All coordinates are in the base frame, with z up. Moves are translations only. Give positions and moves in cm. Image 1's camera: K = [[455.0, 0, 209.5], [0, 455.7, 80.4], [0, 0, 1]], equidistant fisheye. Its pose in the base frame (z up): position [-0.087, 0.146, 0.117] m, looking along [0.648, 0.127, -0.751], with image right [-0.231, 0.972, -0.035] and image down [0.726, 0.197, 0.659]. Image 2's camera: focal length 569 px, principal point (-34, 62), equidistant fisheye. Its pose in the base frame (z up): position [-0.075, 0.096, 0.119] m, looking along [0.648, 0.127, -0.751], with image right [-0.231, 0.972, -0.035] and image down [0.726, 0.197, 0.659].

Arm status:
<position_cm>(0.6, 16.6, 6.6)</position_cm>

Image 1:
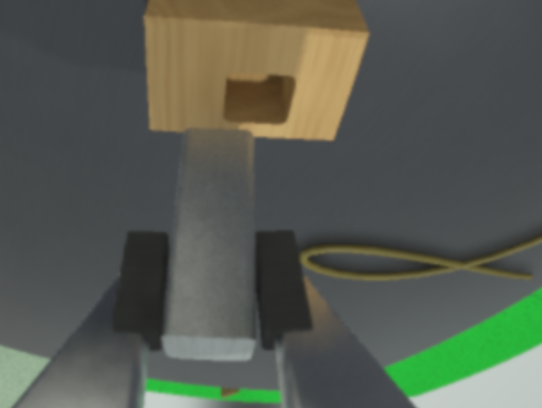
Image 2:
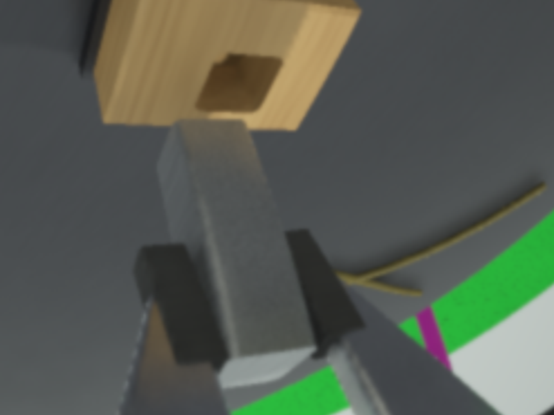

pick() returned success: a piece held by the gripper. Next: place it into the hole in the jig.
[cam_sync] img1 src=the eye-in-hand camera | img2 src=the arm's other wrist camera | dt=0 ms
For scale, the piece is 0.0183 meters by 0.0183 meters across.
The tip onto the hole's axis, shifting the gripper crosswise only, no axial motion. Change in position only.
(-1.1, 0.8, 0.0)
